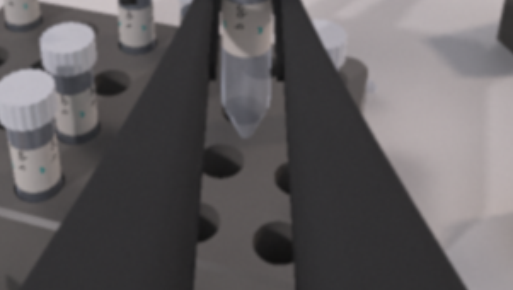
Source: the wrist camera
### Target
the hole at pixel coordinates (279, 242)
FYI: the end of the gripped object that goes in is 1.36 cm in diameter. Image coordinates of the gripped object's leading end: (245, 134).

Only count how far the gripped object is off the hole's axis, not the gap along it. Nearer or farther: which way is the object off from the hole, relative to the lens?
Farther
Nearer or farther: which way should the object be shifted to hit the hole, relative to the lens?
Nearer
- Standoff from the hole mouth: 22.5 mm
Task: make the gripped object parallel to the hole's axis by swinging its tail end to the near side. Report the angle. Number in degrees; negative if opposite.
0
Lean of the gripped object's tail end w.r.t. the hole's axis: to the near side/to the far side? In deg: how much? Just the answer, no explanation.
0°
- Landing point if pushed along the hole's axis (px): (245, 189)
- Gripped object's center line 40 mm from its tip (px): (246, 23)
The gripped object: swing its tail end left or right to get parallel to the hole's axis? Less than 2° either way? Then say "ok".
ok
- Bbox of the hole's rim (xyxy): [252, 221, 305, 265]
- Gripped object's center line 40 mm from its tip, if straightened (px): (247, 22)
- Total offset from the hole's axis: 22.2 mm
